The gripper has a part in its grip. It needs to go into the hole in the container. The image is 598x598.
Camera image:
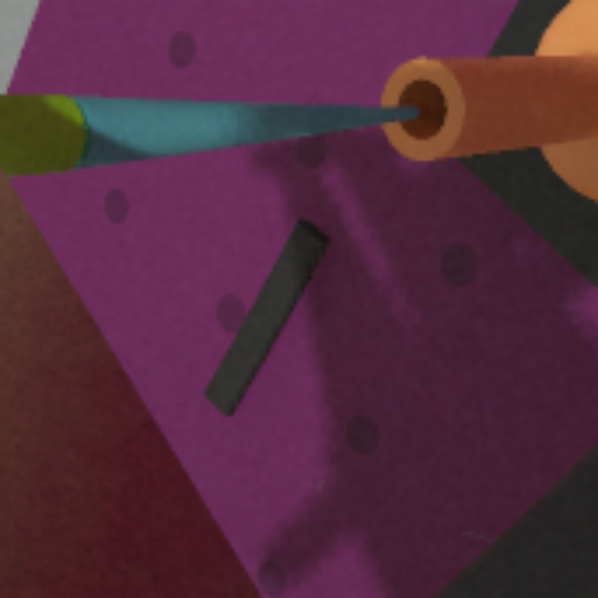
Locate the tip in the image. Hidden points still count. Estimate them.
(414, 112)
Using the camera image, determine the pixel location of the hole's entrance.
(421, 109)
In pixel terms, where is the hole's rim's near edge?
(446, 107)
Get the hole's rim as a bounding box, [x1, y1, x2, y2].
[397, 79, 446, 139]
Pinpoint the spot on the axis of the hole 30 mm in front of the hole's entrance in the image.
(255, 120)
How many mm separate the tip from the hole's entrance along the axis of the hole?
6.4 mm
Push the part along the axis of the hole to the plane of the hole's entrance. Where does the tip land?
(445, 110)
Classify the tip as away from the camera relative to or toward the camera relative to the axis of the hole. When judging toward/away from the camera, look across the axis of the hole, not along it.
Toward
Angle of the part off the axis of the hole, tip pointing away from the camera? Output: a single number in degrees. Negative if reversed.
0
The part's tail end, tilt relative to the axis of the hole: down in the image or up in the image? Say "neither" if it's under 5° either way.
neither
